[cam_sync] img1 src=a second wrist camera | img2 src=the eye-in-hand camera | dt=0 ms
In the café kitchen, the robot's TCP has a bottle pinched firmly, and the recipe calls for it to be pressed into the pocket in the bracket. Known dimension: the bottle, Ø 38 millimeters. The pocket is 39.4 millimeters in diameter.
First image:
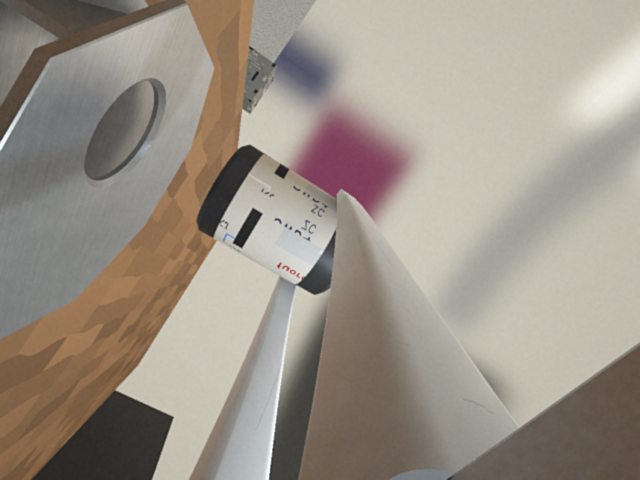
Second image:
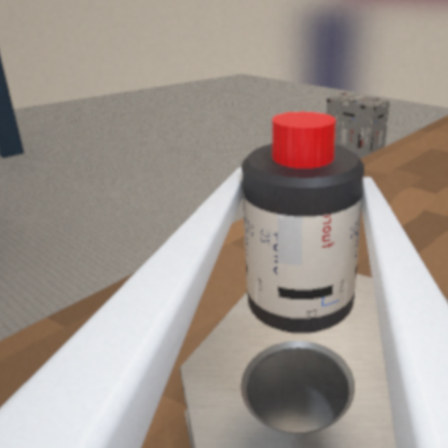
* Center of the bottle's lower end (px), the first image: (220, 185)
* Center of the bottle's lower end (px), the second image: (300, 300)

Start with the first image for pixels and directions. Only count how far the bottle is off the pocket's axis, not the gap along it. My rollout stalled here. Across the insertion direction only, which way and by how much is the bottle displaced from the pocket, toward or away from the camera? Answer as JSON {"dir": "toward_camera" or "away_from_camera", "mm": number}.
{"dir": "away_from_camera", "mm": 4}

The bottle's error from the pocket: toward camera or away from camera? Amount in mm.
Away from camera, 4 mm.
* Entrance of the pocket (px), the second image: (298, 381)
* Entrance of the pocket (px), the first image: (129, 135)
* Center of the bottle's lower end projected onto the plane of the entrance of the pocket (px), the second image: (298, 371)
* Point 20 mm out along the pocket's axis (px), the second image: (299, 341)

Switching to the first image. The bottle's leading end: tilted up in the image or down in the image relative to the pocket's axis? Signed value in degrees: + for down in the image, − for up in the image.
0.5
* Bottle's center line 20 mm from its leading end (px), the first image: (266, 212)
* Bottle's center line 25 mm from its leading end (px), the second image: (301, 240)
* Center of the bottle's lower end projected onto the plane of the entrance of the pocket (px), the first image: (136, 133)

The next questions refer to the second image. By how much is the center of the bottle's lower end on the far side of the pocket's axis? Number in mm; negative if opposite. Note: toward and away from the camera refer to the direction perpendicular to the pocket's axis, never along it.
5
